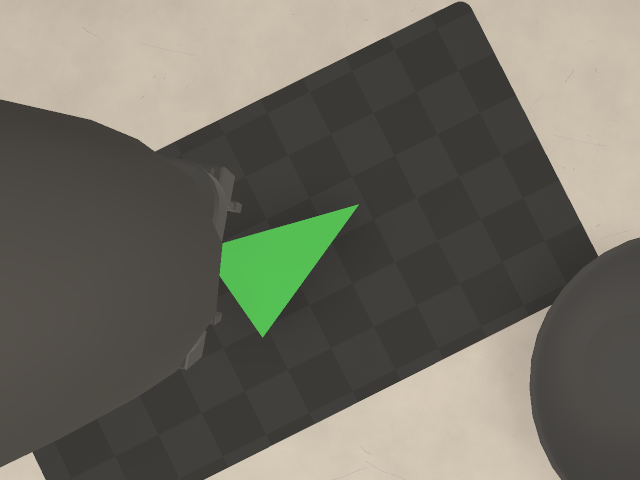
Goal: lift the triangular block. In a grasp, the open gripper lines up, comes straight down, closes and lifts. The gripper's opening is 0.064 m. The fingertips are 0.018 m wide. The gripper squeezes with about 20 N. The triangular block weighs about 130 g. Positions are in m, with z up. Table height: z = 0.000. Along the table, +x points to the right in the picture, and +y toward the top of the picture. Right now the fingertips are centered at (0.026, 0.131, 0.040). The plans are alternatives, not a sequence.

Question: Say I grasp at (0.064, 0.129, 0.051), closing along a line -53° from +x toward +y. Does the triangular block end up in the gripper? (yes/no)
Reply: no

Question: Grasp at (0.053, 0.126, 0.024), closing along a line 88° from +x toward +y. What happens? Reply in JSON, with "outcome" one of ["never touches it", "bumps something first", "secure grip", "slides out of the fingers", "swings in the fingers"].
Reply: {"outcome": "bumps something first"}

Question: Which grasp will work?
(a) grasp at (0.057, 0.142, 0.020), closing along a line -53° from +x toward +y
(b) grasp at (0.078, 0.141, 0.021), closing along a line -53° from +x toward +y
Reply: (b)

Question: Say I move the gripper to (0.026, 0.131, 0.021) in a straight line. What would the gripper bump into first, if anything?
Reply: Nothing
